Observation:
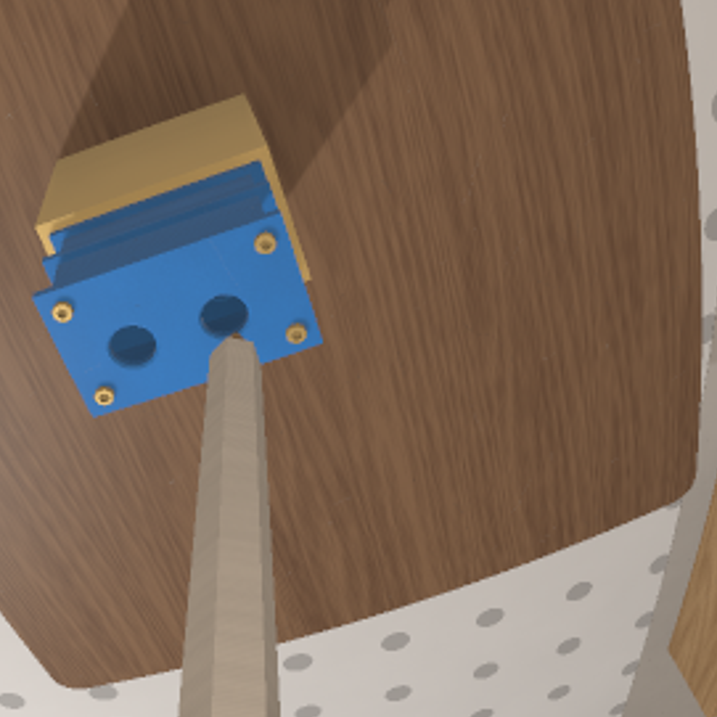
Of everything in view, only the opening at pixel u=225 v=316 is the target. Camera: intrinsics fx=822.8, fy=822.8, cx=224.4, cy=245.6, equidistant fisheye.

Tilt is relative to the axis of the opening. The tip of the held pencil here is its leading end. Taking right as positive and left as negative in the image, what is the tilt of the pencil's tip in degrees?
4°
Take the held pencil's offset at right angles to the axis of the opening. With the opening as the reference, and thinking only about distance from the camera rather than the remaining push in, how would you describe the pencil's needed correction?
Further from the camera
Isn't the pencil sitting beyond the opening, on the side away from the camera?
No
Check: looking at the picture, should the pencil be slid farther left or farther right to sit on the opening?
Farther left
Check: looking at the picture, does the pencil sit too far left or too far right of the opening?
Too far right
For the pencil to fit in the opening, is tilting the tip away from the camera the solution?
No
